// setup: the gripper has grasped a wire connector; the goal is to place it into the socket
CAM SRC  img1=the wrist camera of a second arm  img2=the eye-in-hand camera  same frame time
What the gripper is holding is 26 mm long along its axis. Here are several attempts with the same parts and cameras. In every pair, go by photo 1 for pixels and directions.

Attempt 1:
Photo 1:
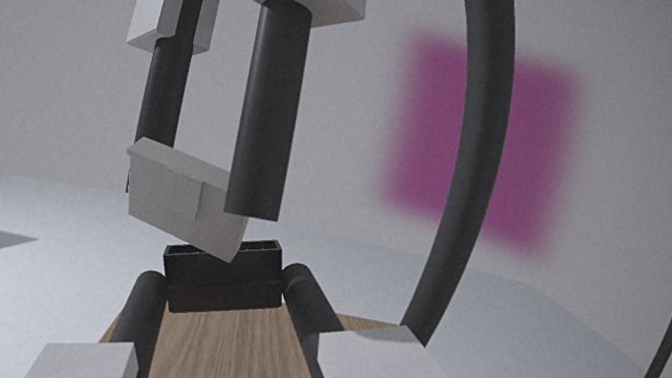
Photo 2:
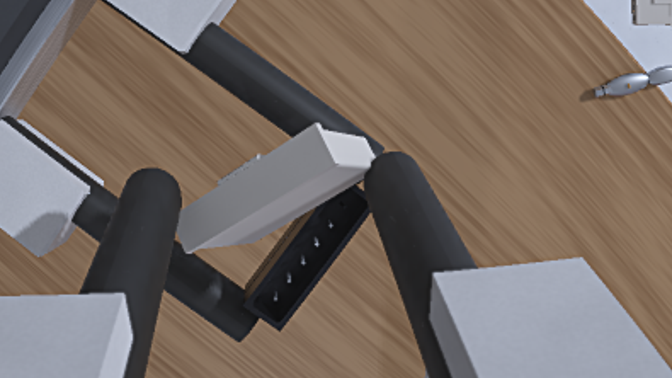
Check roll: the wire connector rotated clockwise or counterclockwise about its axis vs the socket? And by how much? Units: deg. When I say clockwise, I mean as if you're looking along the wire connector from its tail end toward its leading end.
24 deg clockwise

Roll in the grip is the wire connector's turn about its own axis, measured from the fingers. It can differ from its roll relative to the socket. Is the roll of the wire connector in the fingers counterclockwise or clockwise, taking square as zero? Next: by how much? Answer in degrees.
23 deg counterclockwise

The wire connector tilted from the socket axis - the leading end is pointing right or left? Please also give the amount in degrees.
11 deg left

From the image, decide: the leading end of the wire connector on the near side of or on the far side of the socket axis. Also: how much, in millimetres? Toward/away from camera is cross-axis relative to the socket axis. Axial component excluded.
11.0 mm to the near side
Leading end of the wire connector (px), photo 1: [182, 230]
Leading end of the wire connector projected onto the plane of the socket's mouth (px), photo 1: [184, 259]

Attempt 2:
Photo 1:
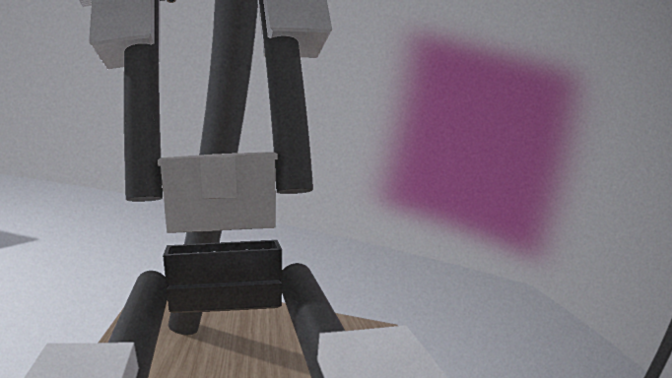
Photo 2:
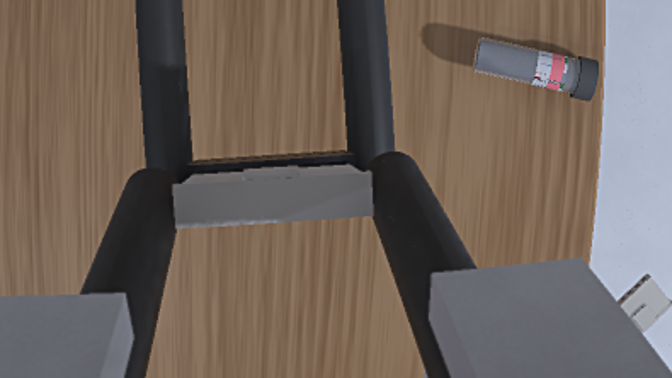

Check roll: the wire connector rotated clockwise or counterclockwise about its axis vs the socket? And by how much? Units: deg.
0 deg

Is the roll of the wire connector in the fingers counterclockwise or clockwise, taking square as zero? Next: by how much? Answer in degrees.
0 deg

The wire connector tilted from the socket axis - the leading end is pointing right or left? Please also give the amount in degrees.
0 deg

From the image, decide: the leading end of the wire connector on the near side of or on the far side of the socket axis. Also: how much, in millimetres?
0.0 mm
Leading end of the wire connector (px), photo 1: [221, 227]
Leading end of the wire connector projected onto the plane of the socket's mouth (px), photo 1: [222, 247]

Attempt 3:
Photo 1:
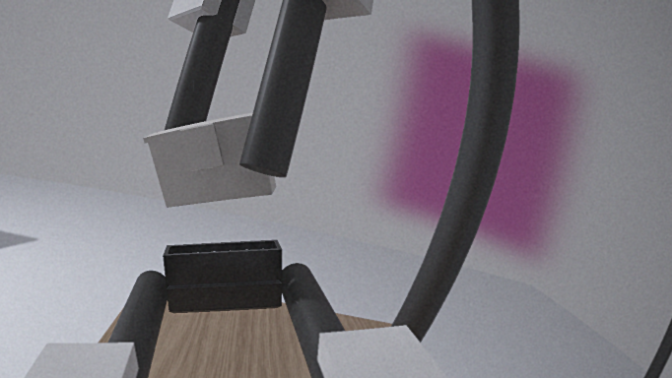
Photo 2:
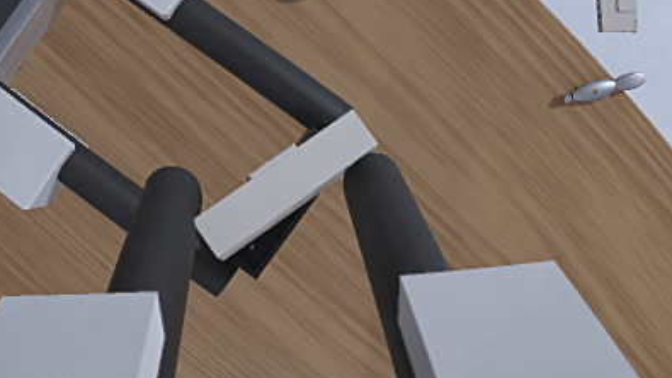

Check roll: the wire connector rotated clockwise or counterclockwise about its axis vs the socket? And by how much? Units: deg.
19 deg clockwise

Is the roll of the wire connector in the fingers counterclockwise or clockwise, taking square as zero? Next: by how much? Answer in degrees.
32 deg counterclockwise

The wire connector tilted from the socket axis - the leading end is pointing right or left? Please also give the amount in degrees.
10 deg right

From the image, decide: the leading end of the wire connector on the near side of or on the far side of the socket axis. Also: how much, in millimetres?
3.3 mm to the near side
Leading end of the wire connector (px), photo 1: [219, 197]
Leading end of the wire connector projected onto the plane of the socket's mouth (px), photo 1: [222, 250]

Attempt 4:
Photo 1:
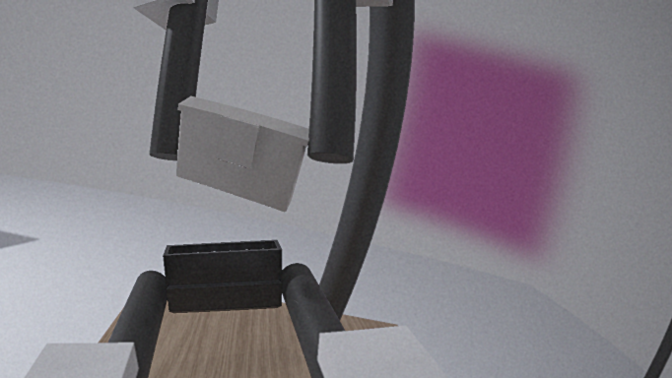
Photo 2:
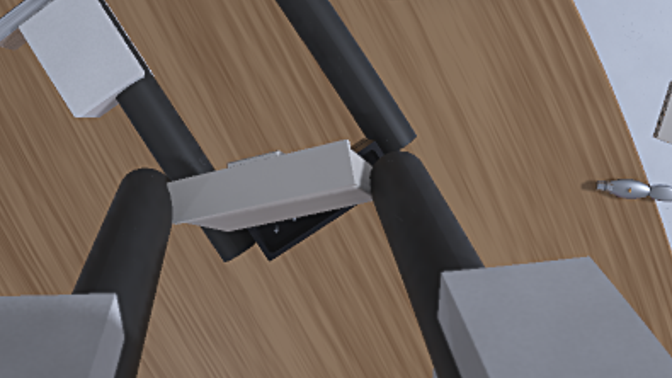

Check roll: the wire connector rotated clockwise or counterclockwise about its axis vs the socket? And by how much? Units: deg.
22 deg clockwise

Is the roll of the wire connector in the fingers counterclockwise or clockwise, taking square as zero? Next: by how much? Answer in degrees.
5 deg counterclockwise

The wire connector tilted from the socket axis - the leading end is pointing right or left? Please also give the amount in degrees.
10 deg left

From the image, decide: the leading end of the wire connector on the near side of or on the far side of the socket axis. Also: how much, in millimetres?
7.3 mm to the near side
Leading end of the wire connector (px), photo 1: [233, 187]
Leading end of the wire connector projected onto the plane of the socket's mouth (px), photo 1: [235, 253]

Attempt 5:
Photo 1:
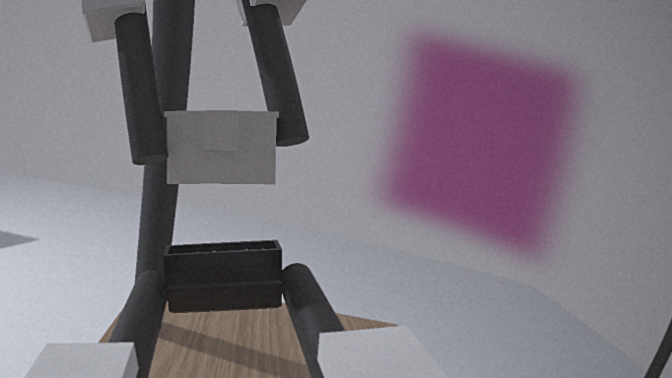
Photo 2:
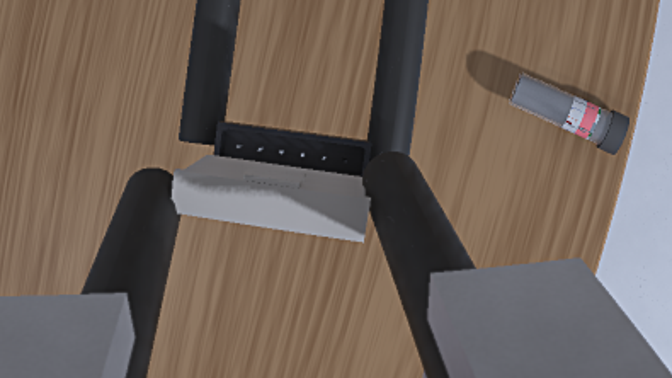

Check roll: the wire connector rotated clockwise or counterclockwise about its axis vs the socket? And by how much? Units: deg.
0 deg

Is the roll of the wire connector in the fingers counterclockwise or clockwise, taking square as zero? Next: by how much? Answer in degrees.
11 deg clockwise

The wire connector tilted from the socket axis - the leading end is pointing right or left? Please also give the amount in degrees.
3 deg left

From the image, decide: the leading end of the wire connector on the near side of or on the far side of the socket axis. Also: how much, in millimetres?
5.8 mm to the far side
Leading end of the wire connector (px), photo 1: [221, 183]
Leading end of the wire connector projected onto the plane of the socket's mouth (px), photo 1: [224, 242]

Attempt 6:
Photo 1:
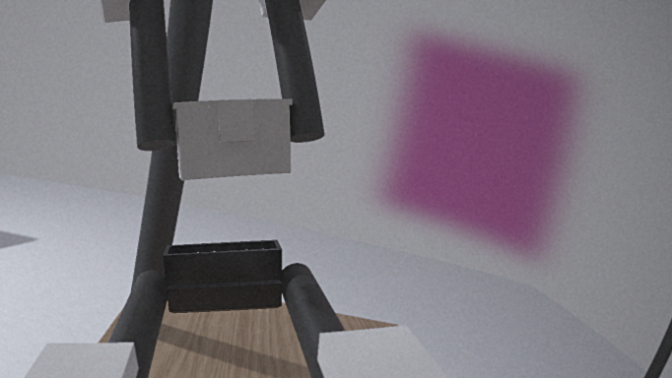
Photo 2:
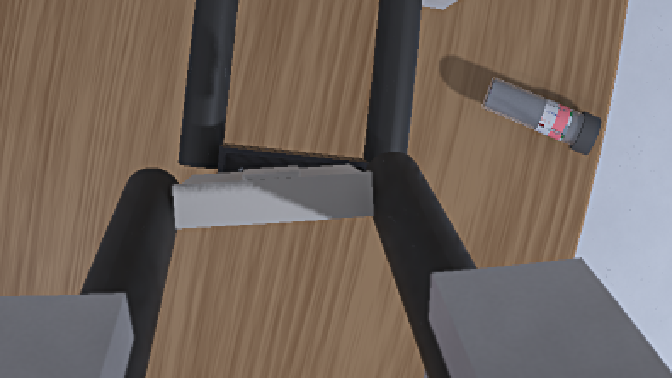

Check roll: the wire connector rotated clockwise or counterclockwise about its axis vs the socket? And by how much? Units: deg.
10 deg counterclockwise

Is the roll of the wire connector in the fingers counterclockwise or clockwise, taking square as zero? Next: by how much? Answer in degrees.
0 deg

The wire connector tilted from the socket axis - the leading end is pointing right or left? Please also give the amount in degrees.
0 deg

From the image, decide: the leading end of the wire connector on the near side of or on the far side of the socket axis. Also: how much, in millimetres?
1.0 mm to the far side
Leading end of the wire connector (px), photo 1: [235, 174]
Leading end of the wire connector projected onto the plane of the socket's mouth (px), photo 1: [238, 245]
